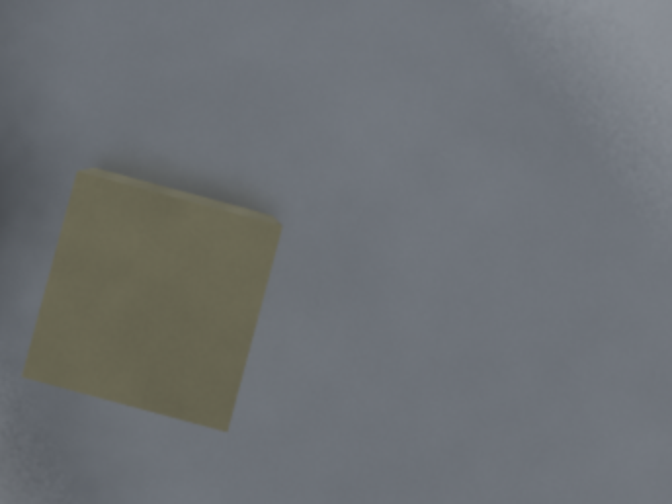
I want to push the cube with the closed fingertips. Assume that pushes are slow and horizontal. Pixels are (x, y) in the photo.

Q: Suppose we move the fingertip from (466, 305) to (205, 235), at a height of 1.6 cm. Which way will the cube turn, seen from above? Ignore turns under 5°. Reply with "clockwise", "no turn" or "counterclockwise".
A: counterclockwise

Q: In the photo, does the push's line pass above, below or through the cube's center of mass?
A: Above it

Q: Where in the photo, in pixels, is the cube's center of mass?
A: (156, 290)

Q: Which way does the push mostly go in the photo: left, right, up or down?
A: left
